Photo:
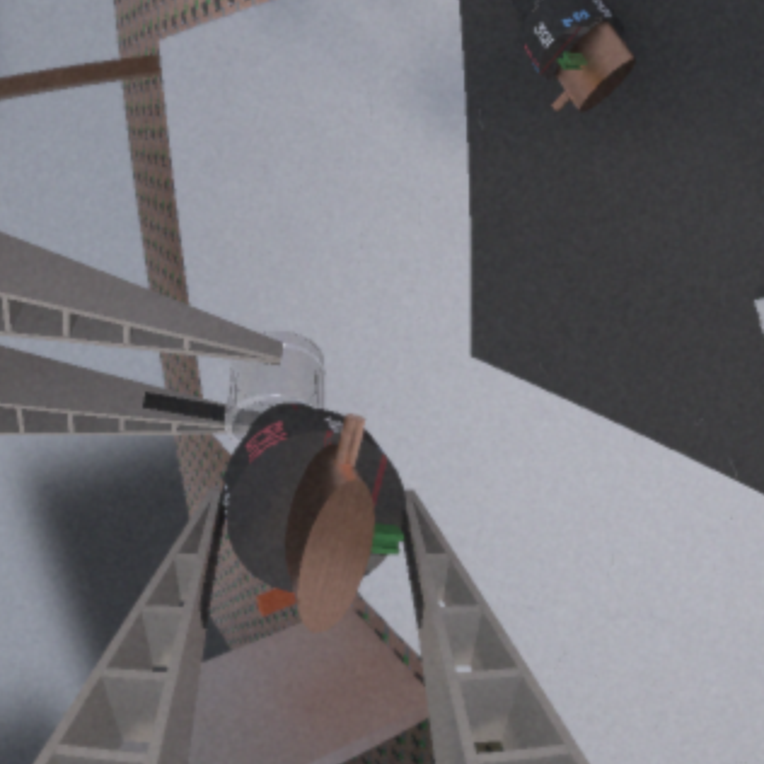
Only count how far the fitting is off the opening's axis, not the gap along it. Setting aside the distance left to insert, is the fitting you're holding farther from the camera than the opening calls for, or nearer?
Nearer

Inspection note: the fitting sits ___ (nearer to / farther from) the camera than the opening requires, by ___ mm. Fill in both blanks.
Nearer to, 6.8 mm

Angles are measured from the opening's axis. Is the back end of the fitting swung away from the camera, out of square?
No

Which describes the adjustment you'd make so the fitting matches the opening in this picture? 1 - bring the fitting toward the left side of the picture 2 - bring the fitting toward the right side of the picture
1

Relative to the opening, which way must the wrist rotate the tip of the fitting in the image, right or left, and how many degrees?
Right, 8 degrees

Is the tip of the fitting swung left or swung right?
It's swung left.

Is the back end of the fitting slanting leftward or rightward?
It slants rightward.
